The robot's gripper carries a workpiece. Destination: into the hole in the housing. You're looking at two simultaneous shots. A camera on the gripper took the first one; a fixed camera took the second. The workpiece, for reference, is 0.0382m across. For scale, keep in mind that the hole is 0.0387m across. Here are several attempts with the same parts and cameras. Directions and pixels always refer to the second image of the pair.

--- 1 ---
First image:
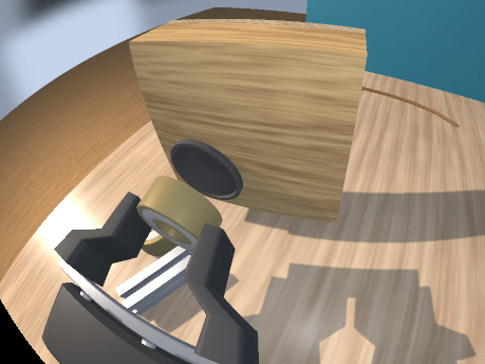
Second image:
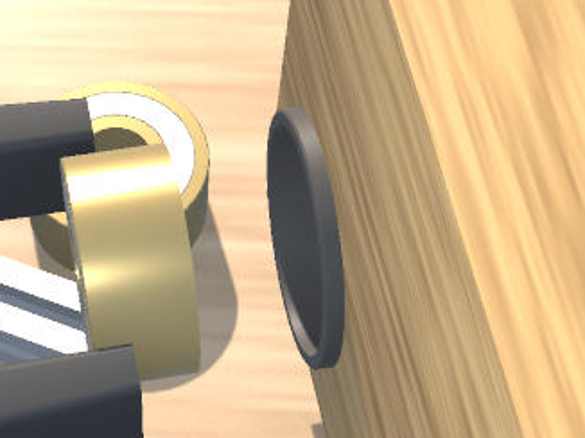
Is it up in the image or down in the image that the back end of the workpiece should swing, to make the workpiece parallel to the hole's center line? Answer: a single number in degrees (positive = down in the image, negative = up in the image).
0
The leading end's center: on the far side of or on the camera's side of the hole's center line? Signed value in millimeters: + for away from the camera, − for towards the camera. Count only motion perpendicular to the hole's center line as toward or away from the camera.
0.0
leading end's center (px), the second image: (179, 259)
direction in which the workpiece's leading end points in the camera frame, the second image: [0.99, -0.16, 0.06]

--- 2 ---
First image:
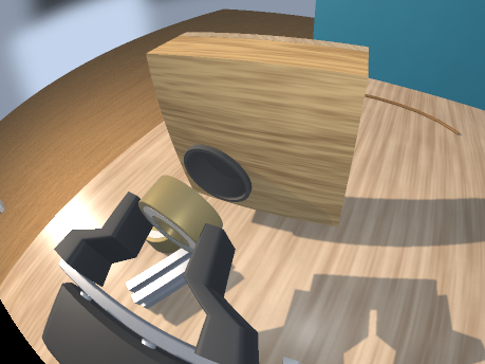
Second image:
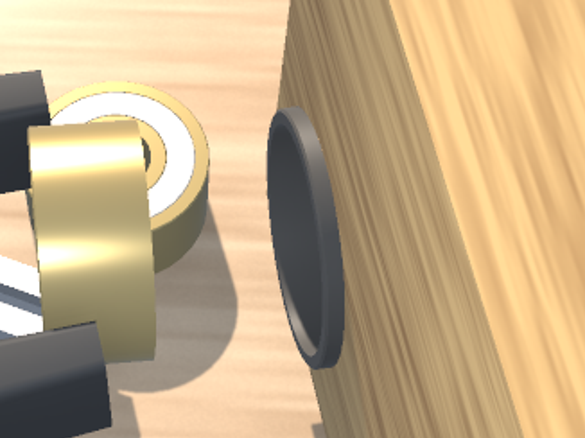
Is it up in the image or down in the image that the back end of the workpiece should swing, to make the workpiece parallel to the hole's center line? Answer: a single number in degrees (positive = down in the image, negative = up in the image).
4
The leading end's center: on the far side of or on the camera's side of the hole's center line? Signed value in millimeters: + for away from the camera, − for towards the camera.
-7.0
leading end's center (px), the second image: (143, 241)
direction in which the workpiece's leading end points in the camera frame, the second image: [1.00, -0.08, 0.05]
